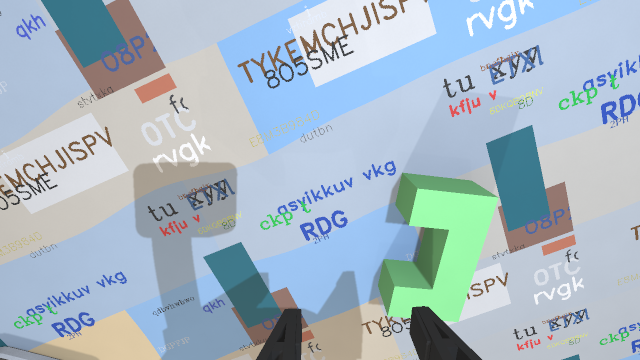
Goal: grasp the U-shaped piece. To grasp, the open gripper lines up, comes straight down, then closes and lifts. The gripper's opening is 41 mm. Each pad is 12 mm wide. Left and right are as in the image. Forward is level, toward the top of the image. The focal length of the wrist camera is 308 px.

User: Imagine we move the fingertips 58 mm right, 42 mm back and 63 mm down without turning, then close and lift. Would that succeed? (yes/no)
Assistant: no

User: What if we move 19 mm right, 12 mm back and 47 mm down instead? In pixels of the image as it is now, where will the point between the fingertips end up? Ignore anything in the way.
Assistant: [379, 272]

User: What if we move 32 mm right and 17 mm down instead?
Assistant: [424, 290]

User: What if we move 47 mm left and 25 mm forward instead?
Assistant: [223, 266]

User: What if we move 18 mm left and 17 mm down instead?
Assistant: [308, 291]
